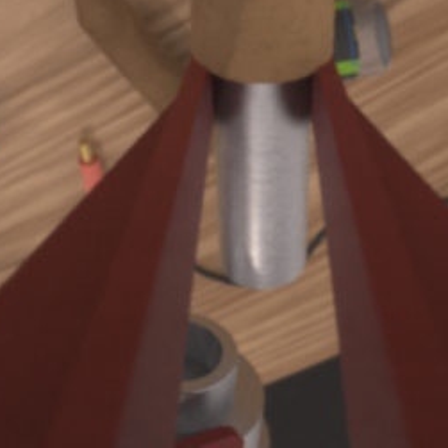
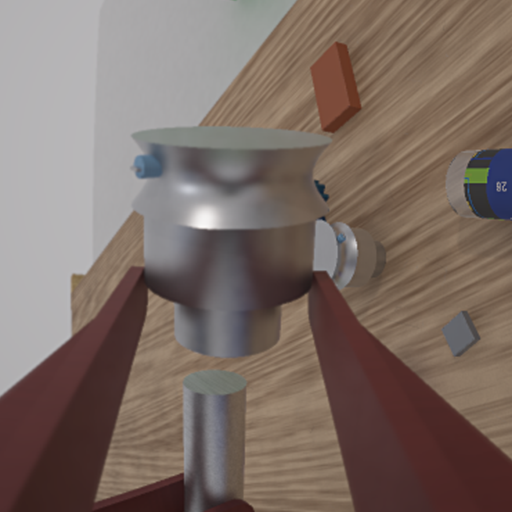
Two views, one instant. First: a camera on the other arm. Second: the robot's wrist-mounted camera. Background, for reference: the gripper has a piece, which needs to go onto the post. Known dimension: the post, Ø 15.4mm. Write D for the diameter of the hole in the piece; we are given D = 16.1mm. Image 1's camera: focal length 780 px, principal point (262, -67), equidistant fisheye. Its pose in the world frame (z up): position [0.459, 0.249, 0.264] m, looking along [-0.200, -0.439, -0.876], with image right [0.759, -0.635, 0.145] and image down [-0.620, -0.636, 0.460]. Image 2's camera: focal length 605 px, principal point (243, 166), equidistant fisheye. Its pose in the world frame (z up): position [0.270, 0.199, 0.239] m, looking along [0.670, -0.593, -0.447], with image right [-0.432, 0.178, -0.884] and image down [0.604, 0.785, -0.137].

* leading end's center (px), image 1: (179, 350)
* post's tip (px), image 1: (262, 259)
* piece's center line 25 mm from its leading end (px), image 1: (176, 428)
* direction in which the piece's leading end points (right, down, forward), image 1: [0.08, -0.96, -0.28]
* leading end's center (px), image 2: (227, 334)
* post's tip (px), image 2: (214, 381)
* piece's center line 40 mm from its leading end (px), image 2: (231, 141)
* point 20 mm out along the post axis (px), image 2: (215, 303)
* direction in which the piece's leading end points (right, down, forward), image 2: [-0.03, 0.99, 0.16]
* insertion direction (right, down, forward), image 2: [-0.02, 1.00, 0.06]
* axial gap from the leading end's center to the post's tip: 0.0180 m
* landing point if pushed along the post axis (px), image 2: (226, 412)
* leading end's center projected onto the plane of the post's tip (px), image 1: (172, 283)

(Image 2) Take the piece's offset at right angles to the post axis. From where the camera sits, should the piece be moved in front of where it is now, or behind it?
behind

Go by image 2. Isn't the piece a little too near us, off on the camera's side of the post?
Yes

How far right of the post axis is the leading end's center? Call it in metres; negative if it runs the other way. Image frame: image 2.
+0.0026

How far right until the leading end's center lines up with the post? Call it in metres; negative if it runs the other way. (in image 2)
-0.0026

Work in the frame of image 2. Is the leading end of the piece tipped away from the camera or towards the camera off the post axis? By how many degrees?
away, 5.7°

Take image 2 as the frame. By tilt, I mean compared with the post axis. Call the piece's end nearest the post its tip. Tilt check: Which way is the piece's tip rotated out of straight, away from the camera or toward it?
The tip is rotated 5.7° away from the camera.
